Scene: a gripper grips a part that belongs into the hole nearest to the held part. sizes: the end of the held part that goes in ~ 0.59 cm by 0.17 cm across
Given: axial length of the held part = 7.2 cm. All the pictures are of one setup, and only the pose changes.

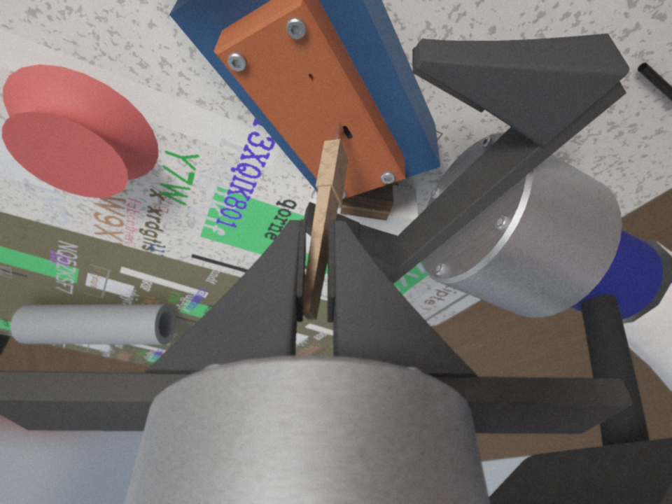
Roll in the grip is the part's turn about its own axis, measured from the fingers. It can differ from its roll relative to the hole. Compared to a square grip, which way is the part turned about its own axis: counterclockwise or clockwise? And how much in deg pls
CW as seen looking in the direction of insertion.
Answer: counterclockwise, 20.0°
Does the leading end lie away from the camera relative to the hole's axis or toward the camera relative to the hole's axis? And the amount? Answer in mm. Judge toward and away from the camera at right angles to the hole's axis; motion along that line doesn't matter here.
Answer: toward, 4 mm
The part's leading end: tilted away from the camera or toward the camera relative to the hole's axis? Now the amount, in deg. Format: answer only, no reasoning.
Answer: toward, 5.0°
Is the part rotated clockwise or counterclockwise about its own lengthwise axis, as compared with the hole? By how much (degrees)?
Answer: clockwise, 12.6°

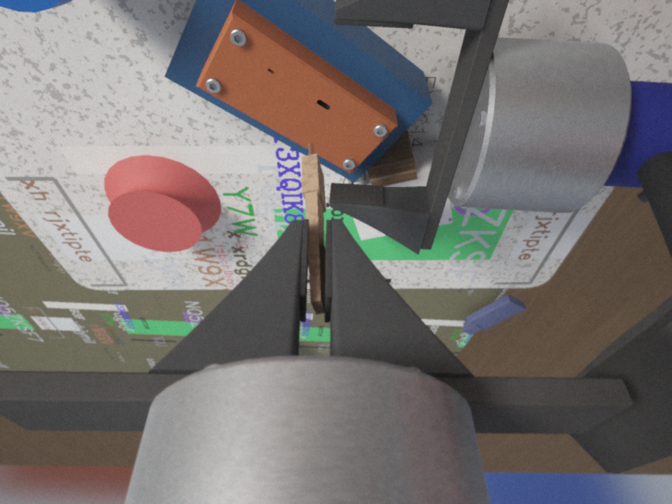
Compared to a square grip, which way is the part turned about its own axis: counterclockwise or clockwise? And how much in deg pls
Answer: counterclockwise, 15.4°
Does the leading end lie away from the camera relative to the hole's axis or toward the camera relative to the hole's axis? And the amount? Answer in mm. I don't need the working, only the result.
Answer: away, 1 mm
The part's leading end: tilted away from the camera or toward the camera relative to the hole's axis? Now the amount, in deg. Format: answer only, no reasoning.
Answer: away, 2.7°
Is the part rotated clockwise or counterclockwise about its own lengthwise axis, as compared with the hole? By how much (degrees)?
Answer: clockwise, 41.7°

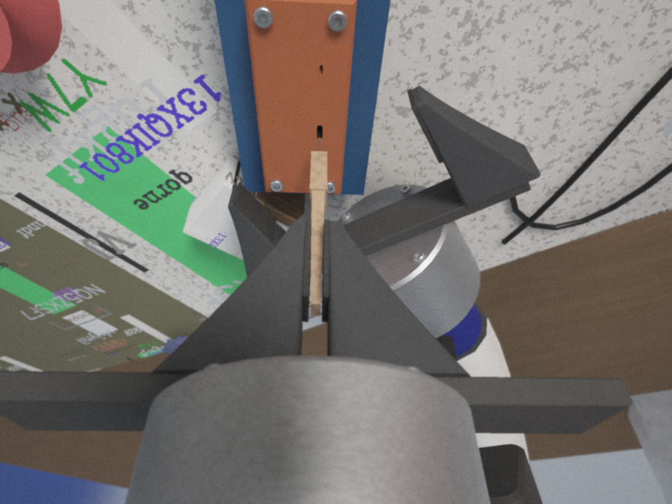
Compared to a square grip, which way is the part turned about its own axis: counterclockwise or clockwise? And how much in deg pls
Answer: 0.0°
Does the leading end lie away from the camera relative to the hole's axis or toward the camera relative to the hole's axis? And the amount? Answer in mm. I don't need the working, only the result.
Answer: 0 mm
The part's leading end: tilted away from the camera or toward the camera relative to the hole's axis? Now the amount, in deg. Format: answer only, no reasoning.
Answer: 0.0°
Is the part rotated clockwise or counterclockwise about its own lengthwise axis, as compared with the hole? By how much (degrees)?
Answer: 0.0°

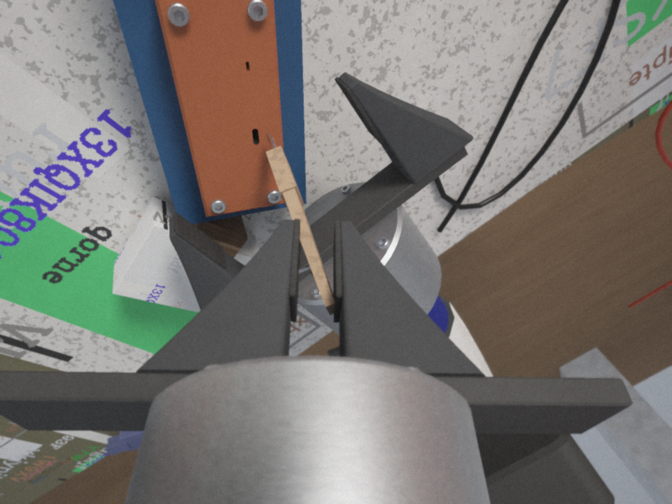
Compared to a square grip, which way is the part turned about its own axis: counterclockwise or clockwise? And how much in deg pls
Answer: counterclockwise, 14.9°
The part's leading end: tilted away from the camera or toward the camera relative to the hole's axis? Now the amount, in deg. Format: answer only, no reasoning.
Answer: toward, 11.4°
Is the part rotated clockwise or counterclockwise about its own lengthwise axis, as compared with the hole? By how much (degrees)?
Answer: counterclockwise, 17.5°

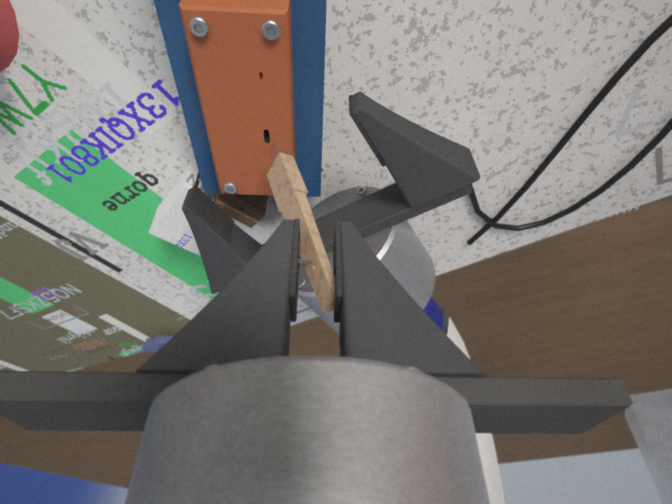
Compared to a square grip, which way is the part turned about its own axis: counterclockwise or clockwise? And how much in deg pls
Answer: clockwise, 29.1°
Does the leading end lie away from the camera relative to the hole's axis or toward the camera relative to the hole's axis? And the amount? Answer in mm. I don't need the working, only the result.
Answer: toward, 5 mm
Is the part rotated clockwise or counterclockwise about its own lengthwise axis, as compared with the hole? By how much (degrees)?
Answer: clockwise, 29.3°

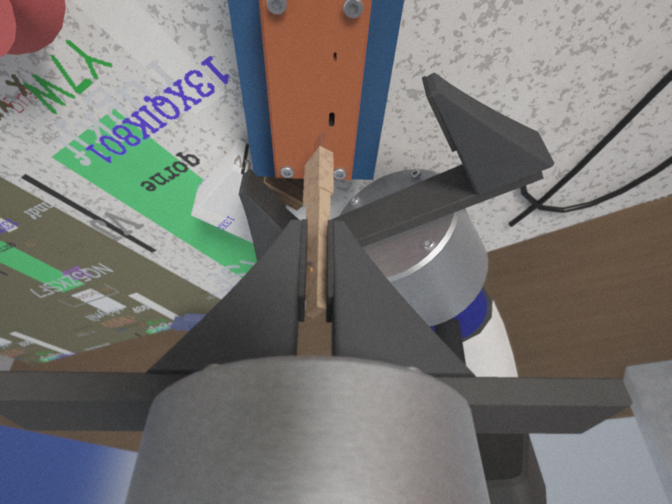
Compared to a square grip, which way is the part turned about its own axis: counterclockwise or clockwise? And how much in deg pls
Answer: clockwise, 29.8°
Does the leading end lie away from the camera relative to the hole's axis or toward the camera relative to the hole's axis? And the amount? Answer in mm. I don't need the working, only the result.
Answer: away, 1 mm
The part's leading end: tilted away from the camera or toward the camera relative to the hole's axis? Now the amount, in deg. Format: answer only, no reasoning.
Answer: away, 1.0°
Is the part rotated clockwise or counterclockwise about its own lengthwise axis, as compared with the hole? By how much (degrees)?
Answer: clockwise, 29.8°

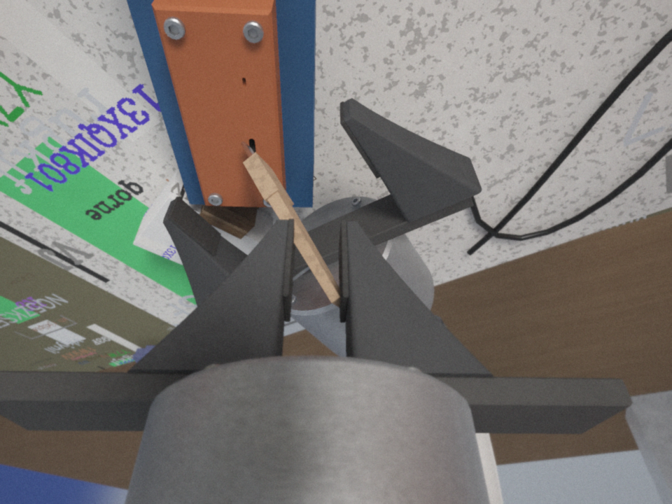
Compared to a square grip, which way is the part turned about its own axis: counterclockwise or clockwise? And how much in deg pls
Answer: counterclockwise, 29.5°
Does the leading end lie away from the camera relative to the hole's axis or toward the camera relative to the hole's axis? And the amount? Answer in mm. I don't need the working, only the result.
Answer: toward, 2 mm
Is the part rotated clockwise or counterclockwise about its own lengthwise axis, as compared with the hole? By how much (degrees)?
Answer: counterclockwise, 30.0°

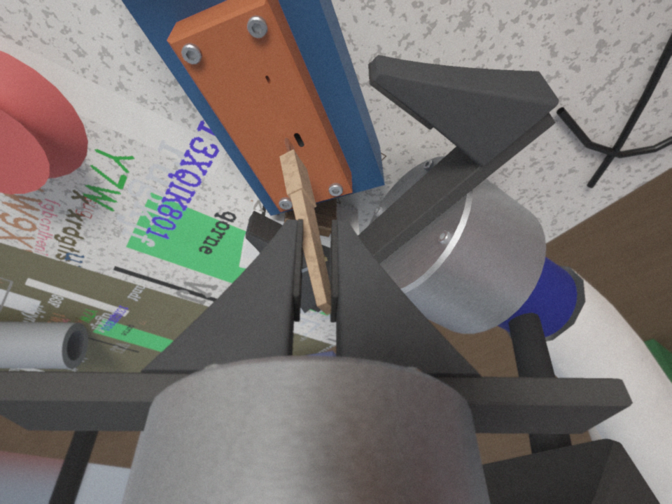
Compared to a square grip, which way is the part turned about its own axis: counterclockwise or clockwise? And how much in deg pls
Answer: counterclockwise, 26.6°
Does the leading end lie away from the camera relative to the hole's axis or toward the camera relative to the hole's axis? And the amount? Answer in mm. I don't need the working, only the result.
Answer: away, 2 mm
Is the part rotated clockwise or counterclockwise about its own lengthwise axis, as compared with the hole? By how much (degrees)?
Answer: counterclockwise, 3.9°
